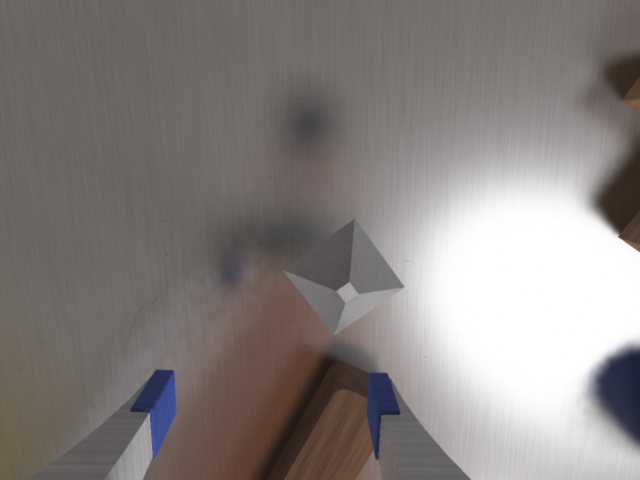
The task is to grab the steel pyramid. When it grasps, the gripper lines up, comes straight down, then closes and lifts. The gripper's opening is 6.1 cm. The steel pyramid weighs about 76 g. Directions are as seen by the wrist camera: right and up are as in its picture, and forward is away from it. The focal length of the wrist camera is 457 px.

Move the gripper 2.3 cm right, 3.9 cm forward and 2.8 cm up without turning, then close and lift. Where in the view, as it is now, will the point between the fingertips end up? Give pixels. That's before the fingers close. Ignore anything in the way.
(339, 292)

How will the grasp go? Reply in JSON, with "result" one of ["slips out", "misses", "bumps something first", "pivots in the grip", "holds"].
{"result": "slips out"}

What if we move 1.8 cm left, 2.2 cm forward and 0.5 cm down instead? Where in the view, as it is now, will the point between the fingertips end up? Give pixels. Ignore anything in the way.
(230, 386)

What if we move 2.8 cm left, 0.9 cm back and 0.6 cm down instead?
(174, 423)

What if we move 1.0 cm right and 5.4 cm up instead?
(304, 222)
